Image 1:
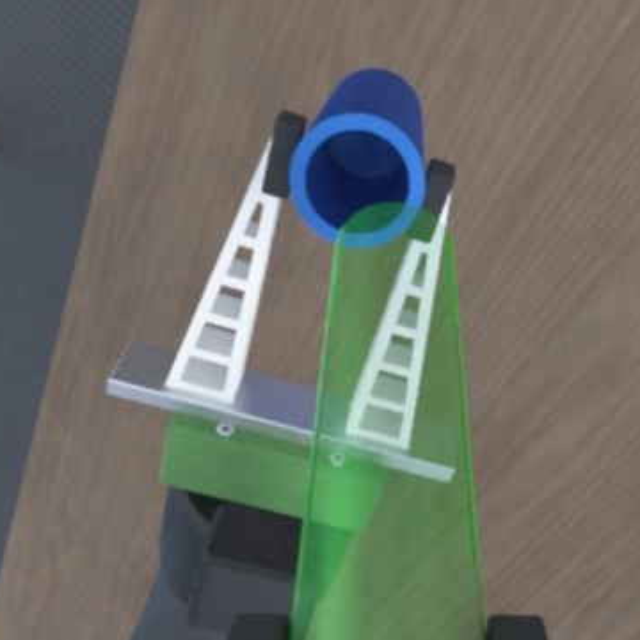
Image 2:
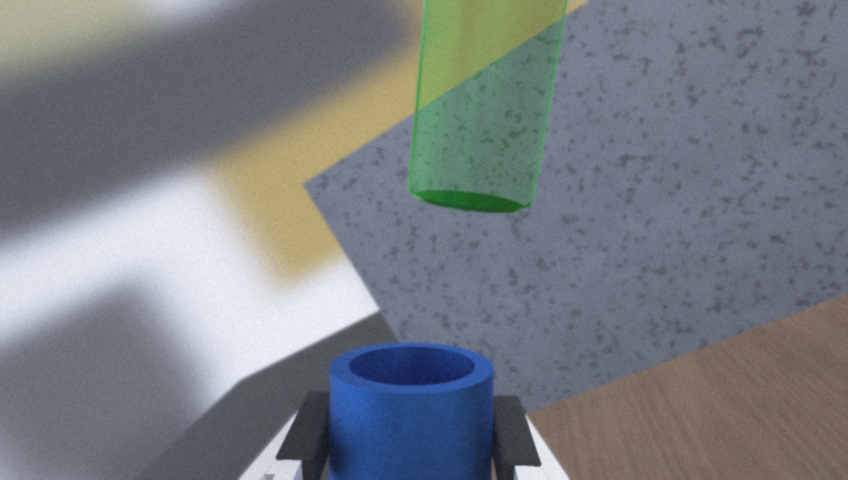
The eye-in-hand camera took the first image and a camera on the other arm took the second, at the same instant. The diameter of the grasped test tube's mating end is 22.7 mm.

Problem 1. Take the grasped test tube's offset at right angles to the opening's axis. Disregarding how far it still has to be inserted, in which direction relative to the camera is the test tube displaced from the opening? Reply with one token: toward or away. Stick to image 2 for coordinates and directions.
toward
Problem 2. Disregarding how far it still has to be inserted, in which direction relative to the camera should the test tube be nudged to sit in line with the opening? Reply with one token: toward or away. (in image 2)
away
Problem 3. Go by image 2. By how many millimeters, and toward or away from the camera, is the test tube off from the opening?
2.0 mm toward the camera.
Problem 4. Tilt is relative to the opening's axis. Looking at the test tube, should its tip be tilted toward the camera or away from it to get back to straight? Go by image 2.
toward
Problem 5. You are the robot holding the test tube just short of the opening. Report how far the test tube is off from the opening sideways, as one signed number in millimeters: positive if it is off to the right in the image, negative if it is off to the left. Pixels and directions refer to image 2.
+10.2 mm
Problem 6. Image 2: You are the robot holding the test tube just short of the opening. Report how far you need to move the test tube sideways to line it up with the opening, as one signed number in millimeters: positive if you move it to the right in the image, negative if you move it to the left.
-10.2 mm
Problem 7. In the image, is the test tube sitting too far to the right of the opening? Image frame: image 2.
Yes
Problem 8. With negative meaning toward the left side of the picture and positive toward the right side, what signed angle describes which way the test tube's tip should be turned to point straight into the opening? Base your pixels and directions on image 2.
+6°
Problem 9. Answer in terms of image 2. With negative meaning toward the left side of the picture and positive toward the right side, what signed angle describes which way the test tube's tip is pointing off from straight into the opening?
-6°
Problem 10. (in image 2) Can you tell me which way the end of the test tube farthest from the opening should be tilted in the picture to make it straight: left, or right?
Left
